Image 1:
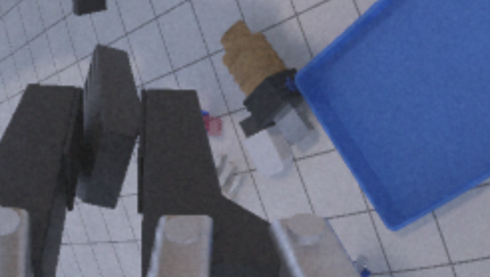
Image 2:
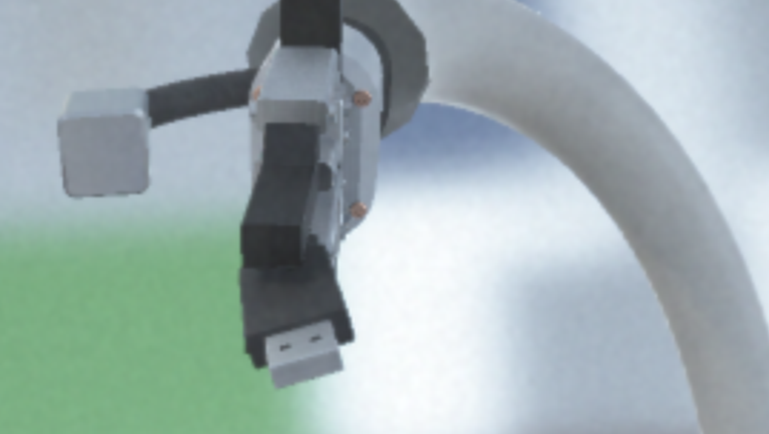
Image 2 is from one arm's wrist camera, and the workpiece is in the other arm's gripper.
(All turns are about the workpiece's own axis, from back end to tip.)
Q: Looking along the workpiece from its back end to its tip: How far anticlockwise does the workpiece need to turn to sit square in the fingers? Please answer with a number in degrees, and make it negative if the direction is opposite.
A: 15
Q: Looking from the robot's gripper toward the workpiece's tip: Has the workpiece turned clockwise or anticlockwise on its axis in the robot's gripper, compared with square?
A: Clockwise
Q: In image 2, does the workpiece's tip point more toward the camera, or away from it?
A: Toward
